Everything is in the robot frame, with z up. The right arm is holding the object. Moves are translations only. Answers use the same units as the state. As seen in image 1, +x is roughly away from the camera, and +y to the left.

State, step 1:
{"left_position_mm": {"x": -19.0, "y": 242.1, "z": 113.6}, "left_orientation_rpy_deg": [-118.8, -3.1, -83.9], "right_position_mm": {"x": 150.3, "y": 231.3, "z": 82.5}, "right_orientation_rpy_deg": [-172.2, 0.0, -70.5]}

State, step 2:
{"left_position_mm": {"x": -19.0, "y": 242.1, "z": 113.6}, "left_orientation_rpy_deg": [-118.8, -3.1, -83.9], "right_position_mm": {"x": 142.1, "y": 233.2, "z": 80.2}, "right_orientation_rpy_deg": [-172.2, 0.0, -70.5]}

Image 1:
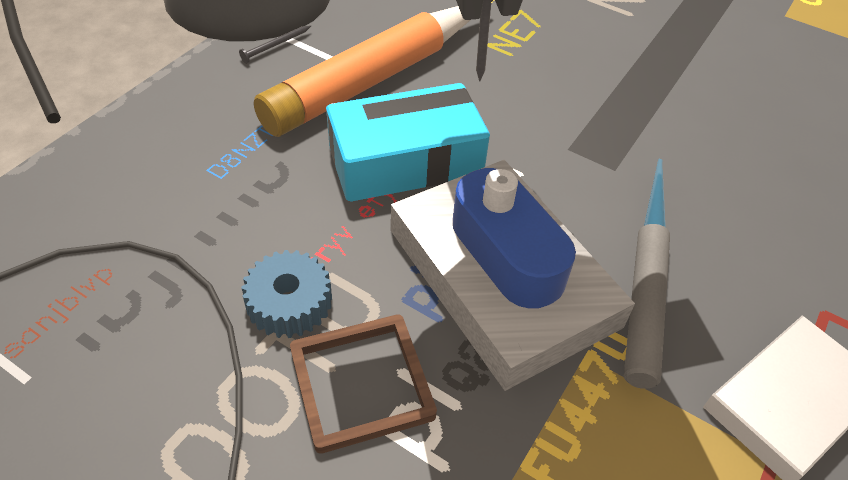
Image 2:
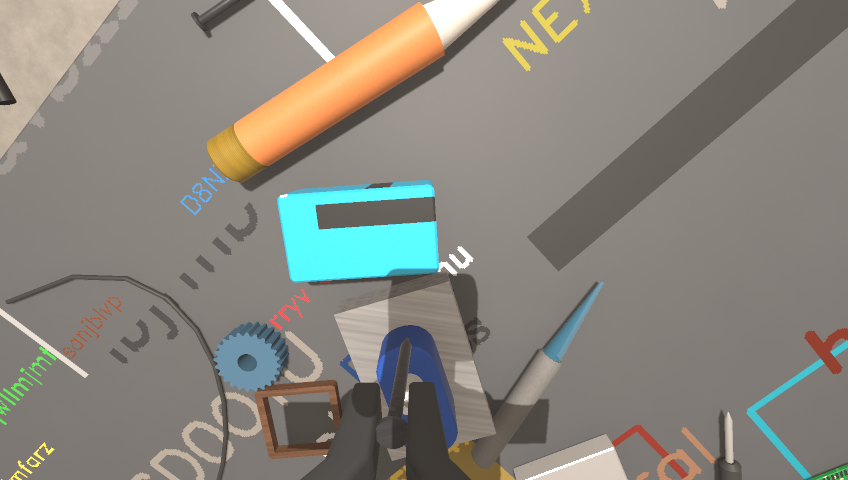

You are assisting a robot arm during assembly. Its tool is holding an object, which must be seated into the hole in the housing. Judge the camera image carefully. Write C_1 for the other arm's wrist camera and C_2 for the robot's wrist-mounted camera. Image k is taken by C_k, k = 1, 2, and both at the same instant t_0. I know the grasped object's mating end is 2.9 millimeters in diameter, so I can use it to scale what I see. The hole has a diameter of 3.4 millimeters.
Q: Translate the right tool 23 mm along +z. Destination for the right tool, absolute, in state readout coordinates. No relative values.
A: {"x": 142.1, "y": 233.2, "z": 103.2}
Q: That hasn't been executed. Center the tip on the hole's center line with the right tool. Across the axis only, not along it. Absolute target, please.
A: {"x": 112.7, "y": 223.7, "z": 80.2}
